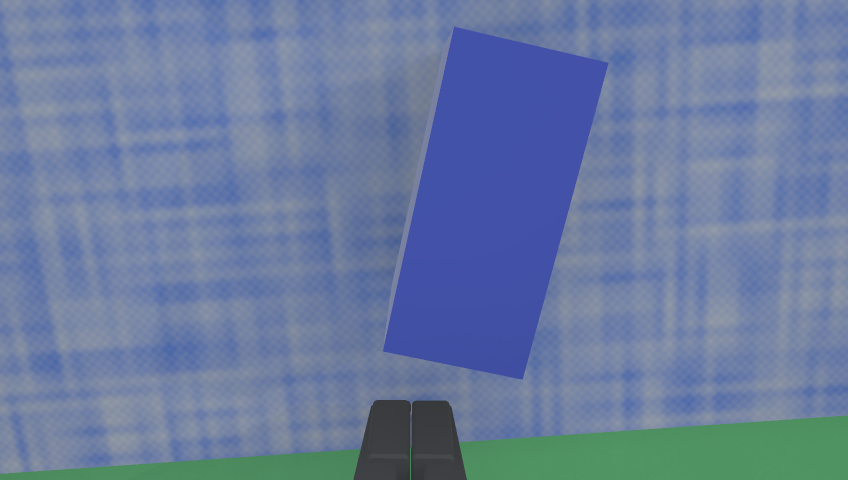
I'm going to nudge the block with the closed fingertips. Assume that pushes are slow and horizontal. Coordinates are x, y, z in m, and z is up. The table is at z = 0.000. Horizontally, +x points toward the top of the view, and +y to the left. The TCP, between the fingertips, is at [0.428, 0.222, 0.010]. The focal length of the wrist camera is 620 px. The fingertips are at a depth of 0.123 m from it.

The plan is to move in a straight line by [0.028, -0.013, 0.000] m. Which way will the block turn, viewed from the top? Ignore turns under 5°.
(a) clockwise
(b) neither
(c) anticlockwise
c
